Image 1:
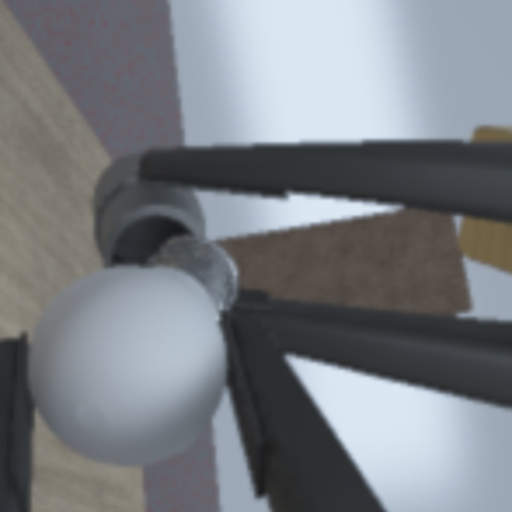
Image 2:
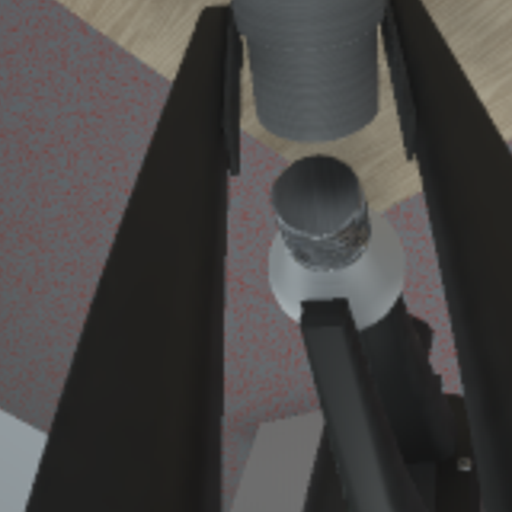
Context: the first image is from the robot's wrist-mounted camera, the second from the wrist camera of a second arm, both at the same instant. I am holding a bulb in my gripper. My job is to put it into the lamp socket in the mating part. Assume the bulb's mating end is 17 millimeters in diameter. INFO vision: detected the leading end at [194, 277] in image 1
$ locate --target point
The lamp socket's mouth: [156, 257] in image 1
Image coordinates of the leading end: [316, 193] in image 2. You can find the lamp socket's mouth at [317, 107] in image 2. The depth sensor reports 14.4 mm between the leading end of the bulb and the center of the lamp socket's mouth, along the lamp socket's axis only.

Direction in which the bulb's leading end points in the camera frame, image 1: [0.33, -0.41, 0.85]
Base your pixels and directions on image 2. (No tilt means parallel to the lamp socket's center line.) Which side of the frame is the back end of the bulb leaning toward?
Right
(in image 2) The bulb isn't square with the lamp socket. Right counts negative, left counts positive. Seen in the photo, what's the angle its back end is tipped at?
-4°
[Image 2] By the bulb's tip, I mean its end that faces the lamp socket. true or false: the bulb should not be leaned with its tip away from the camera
false
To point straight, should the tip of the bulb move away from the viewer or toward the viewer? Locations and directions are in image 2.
away
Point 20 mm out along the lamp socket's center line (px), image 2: [325, 195]
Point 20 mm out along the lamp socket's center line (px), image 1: [165, 294]
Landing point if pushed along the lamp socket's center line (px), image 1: [186, 252]
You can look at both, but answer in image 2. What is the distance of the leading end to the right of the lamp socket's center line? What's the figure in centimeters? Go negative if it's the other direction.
-0.15
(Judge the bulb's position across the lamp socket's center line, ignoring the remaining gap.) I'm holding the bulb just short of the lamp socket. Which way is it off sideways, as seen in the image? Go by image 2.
Left.
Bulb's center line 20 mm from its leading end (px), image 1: [160, 323]
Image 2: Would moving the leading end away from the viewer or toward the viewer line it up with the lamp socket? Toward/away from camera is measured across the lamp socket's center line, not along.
Away
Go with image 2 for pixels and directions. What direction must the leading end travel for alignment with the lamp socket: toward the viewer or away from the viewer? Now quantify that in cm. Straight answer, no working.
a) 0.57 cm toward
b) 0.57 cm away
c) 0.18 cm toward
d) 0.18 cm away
b
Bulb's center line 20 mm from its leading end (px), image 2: [328, 238]
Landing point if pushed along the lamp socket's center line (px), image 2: [310, 127]
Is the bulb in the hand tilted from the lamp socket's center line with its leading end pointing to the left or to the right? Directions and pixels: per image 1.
Right
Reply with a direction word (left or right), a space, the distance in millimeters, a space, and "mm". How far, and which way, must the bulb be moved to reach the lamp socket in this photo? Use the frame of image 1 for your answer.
left 5.9 mm
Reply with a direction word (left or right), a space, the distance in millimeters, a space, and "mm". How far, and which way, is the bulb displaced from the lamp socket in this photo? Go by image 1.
right 5.9 mm
